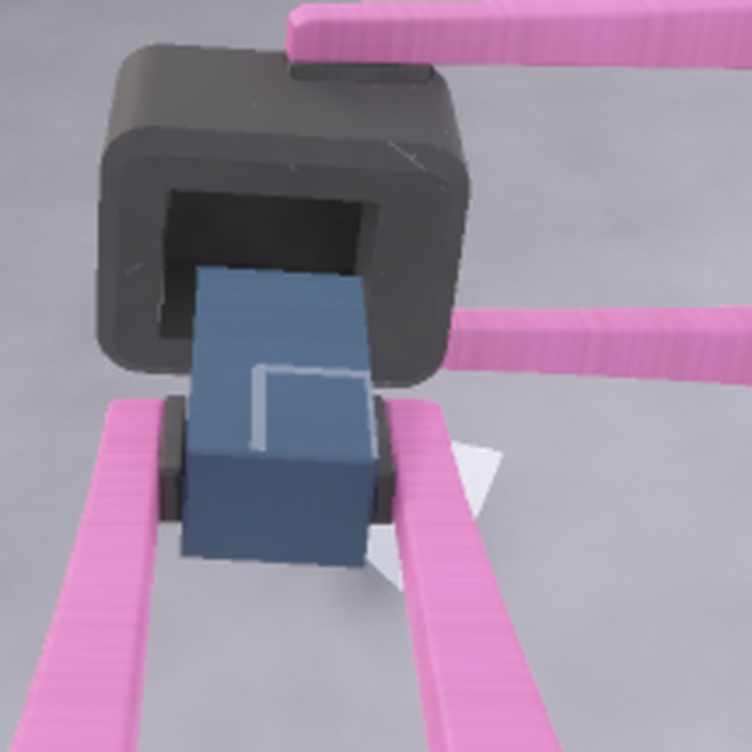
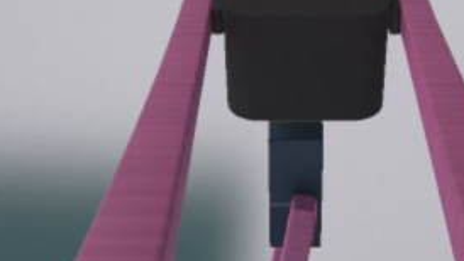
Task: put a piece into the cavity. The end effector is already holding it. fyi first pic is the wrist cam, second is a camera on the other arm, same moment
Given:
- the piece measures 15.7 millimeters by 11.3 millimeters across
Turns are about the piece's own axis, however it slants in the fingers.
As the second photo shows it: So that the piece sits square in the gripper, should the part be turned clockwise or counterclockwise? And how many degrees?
Clockwise, 3.5°

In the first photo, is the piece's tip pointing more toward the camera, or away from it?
Away
